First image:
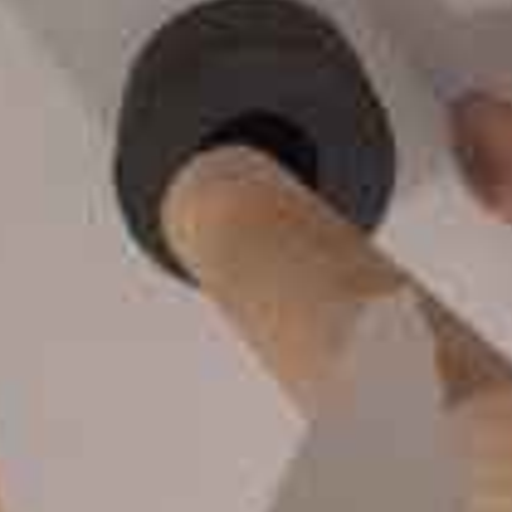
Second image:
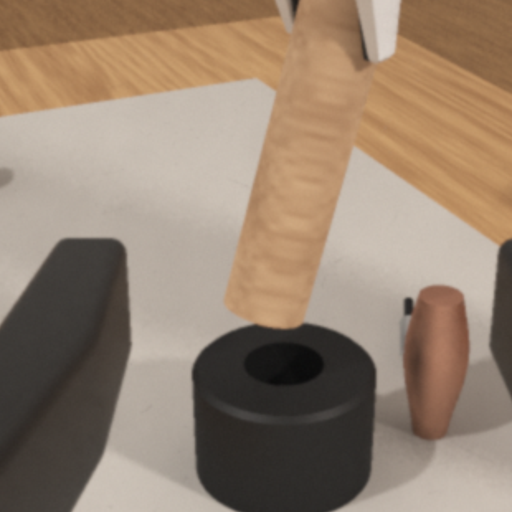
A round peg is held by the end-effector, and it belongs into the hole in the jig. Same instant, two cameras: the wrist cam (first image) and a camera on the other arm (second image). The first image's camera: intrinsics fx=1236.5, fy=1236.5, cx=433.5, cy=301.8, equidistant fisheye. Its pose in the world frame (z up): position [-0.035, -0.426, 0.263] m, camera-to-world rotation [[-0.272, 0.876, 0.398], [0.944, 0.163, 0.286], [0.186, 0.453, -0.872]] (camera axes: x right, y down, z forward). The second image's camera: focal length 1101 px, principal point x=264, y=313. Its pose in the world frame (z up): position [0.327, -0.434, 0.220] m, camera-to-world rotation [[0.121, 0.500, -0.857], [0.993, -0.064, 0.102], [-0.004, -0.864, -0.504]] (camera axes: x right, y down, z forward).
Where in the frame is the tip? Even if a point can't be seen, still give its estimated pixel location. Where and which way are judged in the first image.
x=228, y=211

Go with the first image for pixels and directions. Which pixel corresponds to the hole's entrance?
x=257, y=169

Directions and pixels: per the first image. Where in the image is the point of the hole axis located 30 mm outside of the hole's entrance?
x=267, y=231

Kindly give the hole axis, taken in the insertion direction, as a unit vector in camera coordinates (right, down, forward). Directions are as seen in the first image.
[-0.19, -0.45, 0.87]

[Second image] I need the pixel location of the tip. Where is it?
x=263, y=309

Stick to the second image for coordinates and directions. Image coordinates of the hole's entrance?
x=283, y=363

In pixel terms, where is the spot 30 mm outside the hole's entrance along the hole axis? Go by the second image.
x=284, y=277

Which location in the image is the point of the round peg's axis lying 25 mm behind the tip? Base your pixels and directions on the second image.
x=284, y=231

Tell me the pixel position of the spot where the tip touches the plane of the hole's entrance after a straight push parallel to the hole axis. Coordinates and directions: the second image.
x=264, y=367

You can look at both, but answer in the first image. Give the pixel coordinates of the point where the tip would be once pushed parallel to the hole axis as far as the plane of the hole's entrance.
x=224, y=171

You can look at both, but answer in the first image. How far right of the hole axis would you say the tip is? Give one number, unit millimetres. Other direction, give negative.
-6.5

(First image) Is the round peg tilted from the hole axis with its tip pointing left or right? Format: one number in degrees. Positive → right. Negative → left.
-16.4

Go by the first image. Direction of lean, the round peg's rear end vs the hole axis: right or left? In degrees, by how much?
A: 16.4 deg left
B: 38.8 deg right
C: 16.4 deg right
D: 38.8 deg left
C

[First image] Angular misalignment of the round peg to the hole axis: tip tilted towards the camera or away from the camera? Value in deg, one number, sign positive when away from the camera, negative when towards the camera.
1.0

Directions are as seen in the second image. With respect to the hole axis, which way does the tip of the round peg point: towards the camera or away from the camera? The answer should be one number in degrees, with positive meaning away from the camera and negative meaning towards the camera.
-8.3

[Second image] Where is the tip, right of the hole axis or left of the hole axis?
Left

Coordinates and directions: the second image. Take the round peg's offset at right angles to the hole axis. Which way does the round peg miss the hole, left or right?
left
